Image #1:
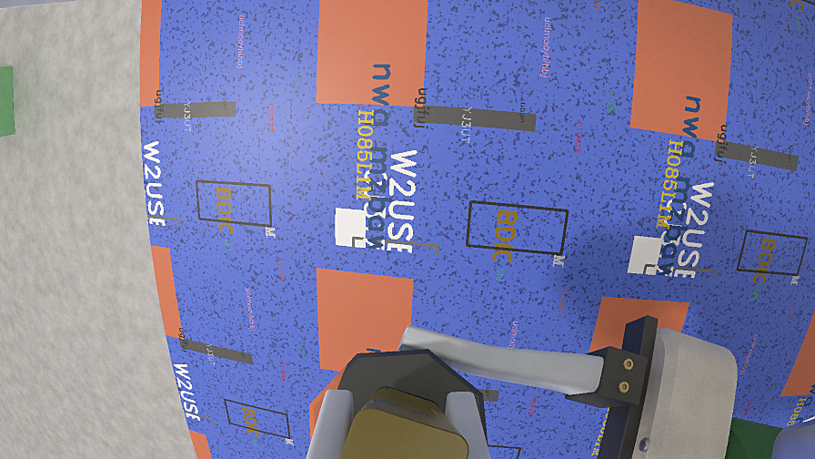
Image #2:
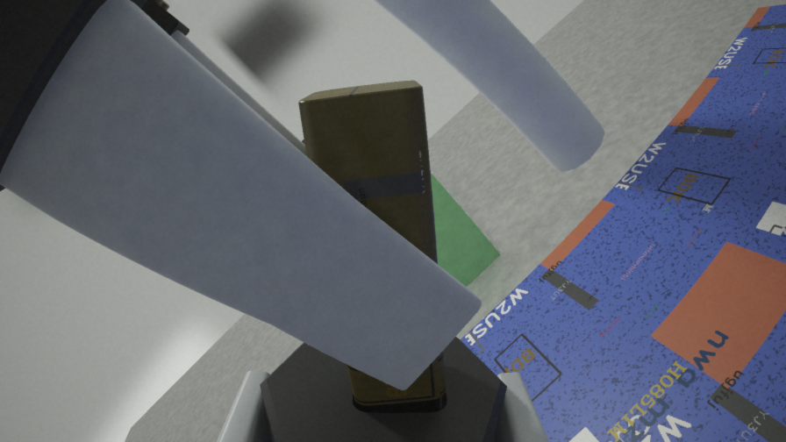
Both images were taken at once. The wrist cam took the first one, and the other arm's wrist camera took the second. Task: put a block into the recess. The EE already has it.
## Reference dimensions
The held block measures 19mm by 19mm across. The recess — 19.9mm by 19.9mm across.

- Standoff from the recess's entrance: 2.4 mm
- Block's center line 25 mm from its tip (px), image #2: (385, 274)
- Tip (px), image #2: (398, 373)

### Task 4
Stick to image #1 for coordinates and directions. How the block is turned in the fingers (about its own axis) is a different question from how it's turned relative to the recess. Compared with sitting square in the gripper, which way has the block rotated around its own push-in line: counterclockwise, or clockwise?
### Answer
It has rotated clockwise, by 18 degrees.

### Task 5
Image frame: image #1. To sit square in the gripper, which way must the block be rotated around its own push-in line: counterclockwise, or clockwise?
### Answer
It must be rotated counterclockwise, by 18 degrees.
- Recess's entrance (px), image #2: (399, 382)
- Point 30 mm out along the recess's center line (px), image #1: (400, 426)

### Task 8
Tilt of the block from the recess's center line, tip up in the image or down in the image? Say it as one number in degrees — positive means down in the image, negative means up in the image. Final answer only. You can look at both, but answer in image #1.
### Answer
-7

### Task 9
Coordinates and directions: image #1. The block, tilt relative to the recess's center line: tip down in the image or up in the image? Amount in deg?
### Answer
7° up
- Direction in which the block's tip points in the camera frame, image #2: [0.11, 0.92, 0.37]
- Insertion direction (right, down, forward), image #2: [-0.01, 0.94, 0.33]
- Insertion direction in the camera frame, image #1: [-0.02, 0.41, 0.91]
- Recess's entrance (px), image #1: (400, 425)
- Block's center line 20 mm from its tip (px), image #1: (399, 436)
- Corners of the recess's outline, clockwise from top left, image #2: (356, 355), (439, 355), (449, 411), (351, 412)
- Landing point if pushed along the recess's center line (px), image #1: (399, 425)

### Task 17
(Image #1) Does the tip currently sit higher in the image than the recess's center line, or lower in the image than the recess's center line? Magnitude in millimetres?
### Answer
0.1 mm lower
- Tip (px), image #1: (399, 425)
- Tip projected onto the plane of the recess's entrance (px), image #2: (398, 381)

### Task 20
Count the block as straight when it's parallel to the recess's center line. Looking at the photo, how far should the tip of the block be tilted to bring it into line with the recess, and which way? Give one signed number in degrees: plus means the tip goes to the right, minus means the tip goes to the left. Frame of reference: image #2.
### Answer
-7°
